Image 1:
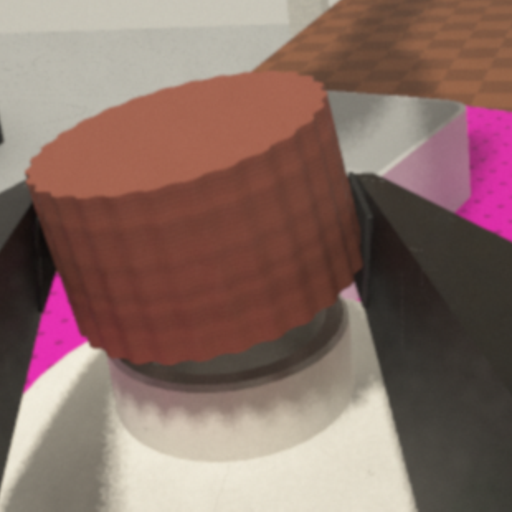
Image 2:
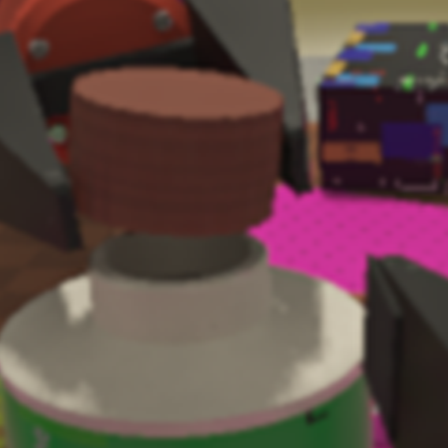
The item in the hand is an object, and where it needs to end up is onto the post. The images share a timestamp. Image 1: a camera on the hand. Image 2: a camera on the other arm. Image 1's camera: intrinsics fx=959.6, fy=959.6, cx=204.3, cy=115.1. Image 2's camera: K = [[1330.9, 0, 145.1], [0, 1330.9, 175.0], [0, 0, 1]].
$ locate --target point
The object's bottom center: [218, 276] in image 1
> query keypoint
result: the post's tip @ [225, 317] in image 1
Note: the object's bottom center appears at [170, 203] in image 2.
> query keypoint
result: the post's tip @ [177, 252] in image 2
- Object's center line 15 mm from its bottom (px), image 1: [191, 185]
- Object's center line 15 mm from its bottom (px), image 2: [175, 134]
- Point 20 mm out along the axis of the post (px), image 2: [171, 161]
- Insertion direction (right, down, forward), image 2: [0.07, 0.95, 0.31]
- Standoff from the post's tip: 9.4 mm
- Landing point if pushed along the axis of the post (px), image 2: [173, 245]
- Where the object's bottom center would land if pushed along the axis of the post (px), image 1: [226, 332]
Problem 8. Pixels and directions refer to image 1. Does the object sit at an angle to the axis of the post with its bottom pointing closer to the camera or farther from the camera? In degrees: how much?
0°
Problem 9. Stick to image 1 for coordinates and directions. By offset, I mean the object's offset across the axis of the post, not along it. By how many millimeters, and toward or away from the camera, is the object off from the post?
4.7 mm toward the camera.
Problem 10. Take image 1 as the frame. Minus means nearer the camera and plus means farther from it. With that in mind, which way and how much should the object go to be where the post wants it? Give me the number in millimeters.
+4.7 mm
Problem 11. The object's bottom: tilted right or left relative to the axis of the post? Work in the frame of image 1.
Right
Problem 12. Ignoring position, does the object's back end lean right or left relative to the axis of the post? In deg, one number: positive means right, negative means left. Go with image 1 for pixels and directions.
-8
